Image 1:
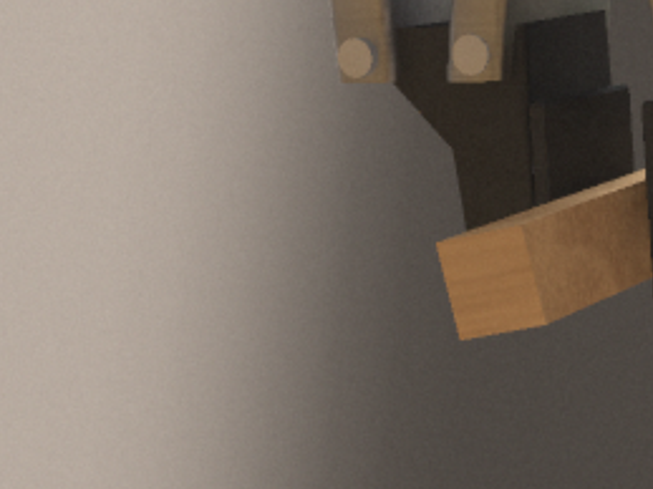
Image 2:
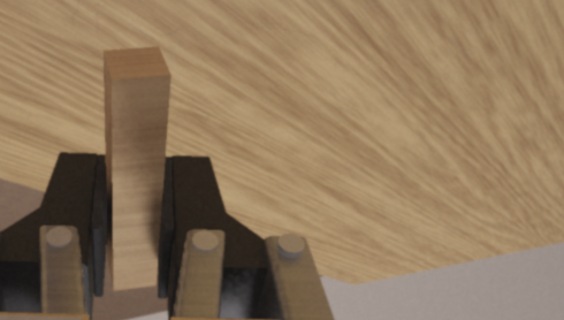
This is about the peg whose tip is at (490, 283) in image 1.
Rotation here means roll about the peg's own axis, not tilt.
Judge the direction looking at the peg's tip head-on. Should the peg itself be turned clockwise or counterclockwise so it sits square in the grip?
clockwise

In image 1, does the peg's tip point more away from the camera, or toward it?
toward

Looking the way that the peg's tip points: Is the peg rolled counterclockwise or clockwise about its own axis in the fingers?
clockwise
